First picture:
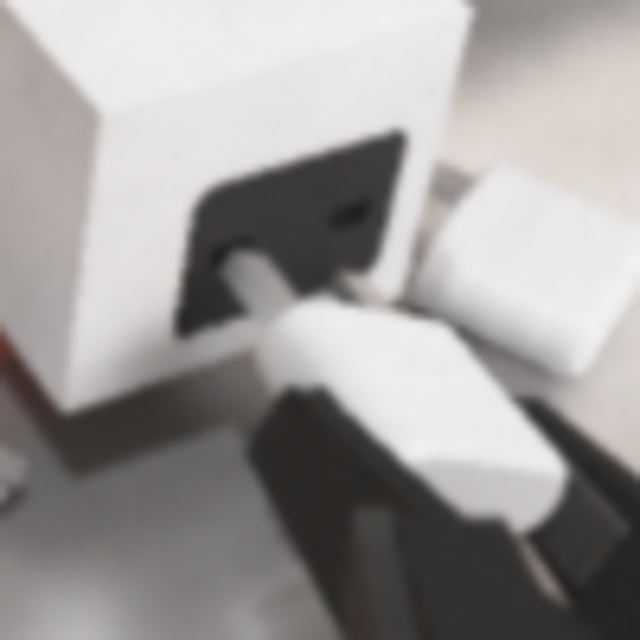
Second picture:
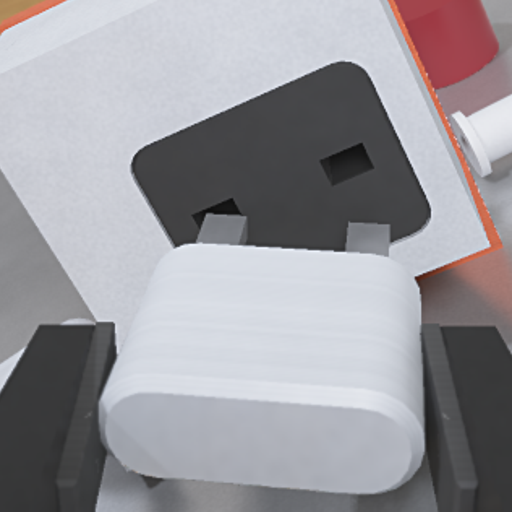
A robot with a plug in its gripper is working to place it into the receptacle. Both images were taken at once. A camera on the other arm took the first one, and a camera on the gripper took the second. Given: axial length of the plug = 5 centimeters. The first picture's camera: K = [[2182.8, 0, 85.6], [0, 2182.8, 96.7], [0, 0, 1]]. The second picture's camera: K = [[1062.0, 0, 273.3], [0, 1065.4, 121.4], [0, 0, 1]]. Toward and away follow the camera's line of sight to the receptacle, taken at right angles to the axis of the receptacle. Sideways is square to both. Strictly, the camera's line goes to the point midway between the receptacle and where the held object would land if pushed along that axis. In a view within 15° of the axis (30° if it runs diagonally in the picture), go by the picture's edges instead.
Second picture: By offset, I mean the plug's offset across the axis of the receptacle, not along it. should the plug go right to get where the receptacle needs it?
no
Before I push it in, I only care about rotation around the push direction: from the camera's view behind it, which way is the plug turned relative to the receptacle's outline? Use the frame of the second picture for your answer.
Clockwise
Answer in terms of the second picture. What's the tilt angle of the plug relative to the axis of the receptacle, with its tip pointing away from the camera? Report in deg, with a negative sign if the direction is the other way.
0.4
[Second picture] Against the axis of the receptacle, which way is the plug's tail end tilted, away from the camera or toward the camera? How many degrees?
Toward, 0.4°
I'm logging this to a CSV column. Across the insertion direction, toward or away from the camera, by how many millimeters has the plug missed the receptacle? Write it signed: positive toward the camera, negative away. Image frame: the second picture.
-5.1
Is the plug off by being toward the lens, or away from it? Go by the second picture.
Away from the lens, 5.1 mm.
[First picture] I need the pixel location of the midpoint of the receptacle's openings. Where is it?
[290, 234]
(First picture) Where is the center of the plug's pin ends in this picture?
[294, 272]
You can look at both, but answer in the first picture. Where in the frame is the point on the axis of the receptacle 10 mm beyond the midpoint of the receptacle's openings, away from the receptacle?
[327, 275]
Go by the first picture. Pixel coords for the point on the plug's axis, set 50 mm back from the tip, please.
[470, 495]
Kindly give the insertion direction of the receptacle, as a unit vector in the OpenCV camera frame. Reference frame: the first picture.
[-0.49, -0.57, 0.66]
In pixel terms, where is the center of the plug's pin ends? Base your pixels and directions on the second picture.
[297, 229]
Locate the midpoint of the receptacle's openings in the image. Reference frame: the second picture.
[282, 192]
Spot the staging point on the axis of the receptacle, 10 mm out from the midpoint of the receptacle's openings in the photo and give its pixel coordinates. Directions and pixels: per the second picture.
[282, 222]
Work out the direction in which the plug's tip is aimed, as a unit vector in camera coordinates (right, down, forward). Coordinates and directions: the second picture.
[0.11, -0.38, 0.92]
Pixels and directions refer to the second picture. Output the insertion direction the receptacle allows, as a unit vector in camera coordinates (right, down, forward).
[0.01, -0.39, 0.92]
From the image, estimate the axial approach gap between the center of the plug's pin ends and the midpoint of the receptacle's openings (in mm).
2.6 mm
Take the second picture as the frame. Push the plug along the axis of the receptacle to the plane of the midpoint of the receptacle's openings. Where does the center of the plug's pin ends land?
[297, 221]
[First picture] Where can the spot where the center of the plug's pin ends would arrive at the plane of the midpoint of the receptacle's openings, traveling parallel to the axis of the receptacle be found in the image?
[285, 262]
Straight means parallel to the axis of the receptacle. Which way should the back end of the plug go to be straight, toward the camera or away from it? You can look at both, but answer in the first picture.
Away from the camera, by 5.5°.
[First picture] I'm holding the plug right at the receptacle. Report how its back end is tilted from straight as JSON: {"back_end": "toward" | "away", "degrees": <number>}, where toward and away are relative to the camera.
{"back_end": "toward", "degrees": 5.5}
